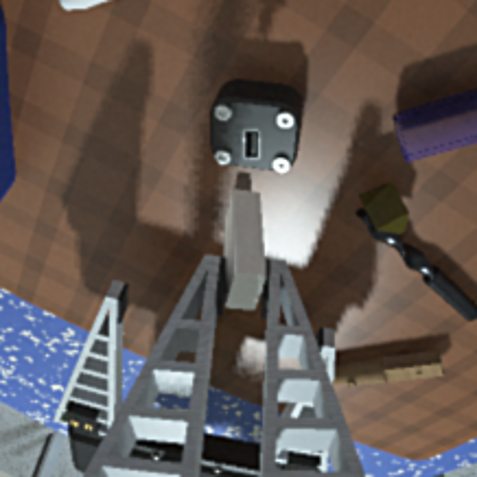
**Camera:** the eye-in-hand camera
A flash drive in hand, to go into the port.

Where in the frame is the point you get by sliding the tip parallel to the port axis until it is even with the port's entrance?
(251, 149)
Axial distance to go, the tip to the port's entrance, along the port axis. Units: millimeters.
21.4 mm
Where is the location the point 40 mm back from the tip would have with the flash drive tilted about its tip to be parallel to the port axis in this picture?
(216, 270)
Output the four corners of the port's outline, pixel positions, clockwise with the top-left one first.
(244, 129), (259, 131), (257, 159), (244, 157)
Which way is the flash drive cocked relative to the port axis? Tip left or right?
Left
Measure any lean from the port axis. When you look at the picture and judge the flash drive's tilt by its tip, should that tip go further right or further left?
The tip should go further right.
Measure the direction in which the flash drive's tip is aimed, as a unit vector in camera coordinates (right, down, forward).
[-0.03, -0.70, 0.71]
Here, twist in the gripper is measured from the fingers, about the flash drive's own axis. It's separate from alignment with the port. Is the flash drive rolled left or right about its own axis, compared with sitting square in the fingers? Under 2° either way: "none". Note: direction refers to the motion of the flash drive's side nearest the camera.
Right
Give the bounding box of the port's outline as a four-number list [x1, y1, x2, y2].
[244, 129, 259, 159]
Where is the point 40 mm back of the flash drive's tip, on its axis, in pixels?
(244, 273)
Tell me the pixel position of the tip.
(241, 184)
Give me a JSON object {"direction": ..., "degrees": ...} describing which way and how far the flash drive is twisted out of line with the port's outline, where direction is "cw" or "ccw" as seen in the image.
{"direction": "cw", "degrees": 10}
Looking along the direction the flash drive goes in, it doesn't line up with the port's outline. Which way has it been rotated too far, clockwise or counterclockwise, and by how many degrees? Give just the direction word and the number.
clockwise 10
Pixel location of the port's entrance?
(251, 144)
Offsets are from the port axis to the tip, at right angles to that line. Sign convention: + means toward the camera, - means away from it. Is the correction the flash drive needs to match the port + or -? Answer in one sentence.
The correction is +.
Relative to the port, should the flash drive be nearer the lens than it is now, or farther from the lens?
Nearer
